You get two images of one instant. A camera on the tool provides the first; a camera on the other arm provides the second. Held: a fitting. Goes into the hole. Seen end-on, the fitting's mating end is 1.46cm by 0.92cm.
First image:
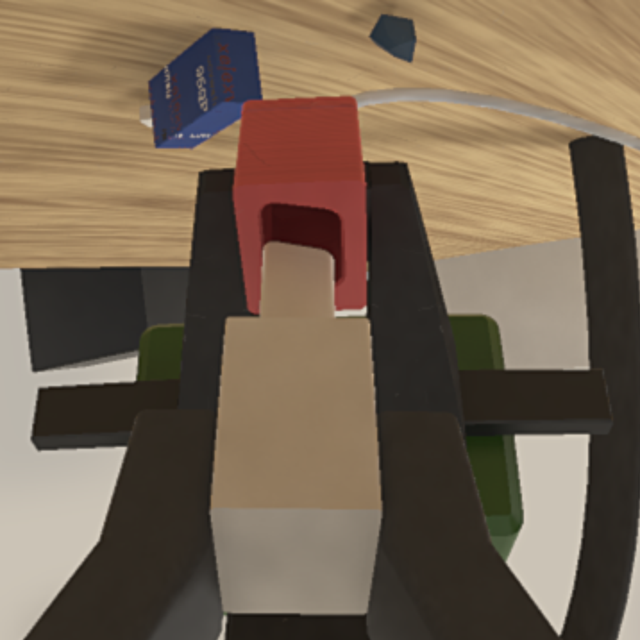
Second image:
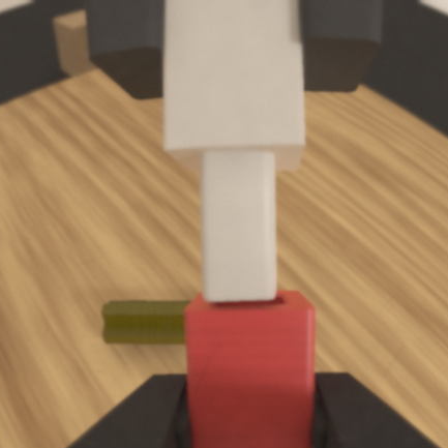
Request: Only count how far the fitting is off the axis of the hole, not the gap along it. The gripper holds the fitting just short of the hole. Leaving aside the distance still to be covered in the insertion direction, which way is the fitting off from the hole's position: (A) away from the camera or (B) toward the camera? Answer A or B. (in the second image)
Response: B

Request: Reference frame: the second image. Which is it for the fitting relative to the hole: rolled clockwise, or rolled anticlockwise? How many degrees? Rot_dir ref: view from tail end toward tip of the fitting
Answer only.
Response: 4 deg clockwise

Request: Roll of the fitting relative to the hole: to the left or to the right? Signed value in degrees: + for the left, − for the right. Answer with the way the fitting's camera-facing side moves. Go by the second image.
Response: 4

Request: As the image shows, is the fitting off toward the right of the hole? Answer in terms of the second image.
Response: No

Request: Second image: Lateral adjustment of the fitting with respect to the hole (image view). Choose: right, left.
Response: Right
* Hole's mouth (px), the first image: (303,250)
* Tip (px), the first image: (298,281)
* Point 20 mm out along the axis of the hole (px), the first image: (303,354)
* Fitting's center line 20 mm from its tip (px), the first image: (297,387)
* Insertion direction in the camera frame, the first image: [0.02, -0.83, 0.56]
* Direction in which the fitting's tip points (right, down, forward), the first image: [0.02, -0.83, 0.56]
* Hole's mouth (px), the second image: (249,298)
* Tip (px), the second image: (242,294)
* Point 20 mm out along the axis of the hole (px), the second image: (247,164)
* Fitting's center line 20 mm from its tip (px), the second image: (240,150)
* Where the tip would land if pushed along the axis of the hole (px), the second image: (242,302)
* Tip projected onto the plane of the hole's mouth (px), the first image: (298,276)
